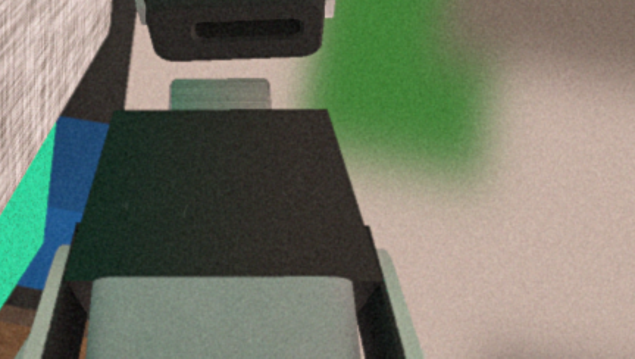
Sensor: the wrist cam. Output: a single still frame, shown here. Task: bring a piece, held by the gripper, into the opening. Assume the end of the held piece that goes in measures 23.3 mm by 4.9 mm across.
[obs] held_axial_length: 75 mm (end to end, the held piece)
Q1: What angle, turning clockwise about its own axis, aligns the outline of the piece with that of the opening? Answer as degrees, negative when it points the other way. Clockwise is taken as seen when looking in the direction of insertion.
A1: -3.7
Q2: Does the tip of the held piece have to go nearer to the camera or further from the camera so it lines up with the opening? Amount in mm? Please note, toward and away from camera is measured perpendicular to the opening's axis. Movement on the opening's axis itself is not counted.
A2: nearer, 2 mm
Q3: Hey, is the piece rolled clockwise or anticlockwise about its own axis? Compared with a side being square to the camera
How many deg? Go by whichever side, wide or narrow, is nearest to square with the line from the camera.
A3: 0.0°
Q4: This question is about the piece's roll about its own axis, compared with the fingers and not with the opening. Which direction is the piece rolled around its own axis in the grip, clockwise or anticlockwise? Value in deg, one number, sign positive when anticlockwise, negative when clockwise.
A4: 0.7
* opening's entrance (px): (247, 31)
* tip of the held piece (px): (219, 83)
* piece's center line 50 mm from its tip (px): (222, 316)
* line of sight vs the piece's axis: 60.1°
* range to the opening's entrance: 16.3 cm
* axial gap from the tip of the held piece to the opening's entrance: 13 mm
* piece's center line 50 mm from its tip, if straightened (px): (220, 317)
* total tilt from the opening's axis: 0.7°
